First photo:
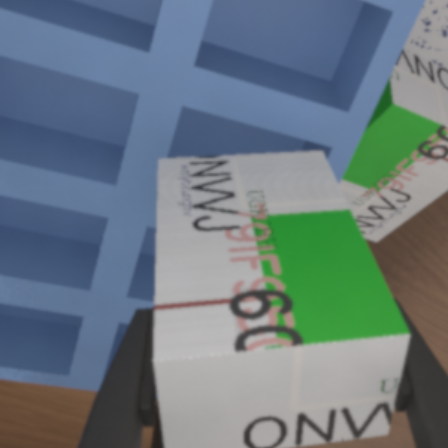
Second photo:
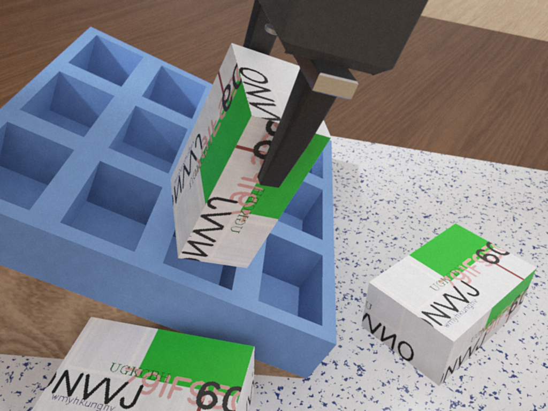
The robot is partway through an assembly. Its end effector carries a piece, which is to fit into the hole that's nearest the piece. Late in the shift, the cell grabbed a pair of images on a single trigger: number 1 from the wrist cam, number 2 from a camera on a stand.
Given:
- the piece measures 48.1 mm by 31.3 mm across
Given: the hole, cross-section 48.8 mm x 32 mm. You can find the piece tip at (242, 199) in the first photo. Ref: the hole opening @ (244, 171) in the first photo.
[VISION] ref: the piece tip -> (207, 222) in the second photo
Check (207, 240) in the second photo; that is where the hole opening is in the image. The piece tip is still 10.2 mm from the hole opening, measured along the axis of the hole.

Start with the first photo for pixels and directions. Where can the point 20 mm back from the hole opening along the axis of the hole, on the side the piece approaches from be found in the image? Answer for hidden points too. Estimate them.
(249, 205)
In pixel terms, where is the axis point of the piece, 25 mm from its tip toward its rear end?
(252, 249)
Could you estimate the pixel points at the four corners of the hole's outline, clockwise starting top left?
(182, 105), (332, 147), (296, 227), (156, 195)
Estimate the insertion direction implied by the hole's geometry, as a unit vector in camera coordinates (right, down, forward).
[-0.13, -0.54, 0.84]
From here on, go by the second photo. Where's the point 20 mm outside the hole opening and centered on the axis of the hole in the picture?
(224, 210)
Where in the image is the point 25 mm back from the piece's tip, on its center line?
(228, 182)
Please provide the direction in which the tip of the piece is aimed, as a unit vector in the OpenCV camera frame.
[-0.43, 0.69, 0.58]
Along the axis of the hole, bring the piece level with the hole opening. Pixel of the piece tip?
(199, 237)
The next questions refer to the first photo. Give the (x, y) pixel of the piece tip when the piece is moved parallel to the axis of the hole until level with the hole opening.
(239, 182)
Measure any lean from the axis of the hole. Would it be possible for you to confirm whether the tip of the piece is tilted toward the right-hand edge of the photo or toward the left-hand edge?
It is tilted toward the left-hand edge.
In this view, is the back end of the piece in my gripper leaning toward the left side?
No
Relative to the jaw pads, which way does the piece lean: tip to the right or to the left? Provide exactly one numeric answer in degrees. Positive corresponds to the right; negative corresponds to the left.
-4.1
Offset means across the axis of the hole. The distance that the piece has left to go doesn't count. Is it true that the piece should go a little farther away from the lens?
No
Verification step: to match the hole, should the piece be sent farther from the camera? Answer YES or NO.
NO
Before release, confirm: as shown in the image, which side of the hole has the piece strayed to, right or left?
Left
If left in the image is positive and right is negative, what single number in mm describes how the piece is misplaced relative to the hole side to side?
+1.8 mm
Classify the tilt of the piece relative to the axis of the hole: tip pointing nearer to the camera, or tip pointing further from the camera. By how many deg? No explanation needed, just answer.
nearer, 0.9°
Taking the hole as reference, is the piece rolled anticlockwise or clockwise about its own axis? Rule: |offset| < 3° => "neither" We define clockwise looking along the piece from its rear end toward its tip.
anticlockwise
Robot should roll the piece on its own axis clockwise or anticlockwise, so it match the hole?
clockwise
